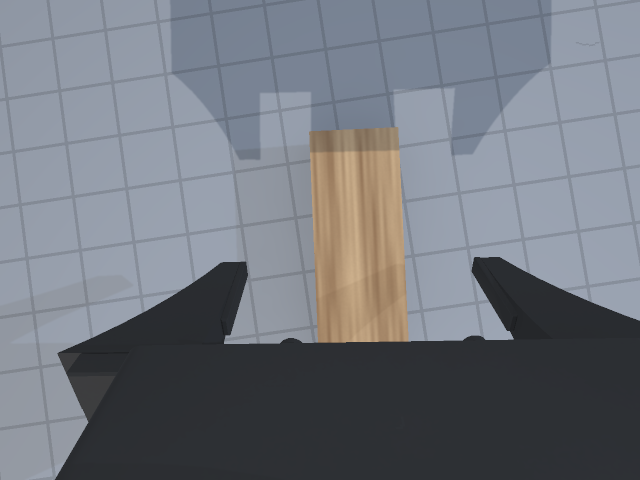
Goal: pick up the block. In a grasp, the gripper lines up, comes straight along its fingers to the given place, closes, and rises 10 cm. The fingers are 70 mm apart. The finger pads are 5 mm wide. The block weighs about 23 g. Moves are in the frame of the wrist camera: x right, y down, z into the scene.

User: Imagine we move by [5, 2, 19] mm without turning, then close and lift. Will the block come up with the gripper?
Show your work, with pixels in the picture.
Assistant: Open fingertips: [269, 270] and [464, 267]
Their height above the table: 8 mm
Way in: clear.
The fingers overlap it by 12 mm from their tips.
Width at the pads: 30 mm
Once gripped, the pads press on it head-on.
Weight: about 23 g
Center of mass: [356, 243]
The pads can hold that.
Answer: Yes.

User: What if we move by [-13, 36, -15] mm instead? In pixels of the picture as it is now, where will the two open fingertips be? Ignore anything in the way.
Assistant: [191, 401] and [445, 398]

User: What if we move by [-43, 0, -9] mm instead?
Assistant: [92, 270] and [333, 265]
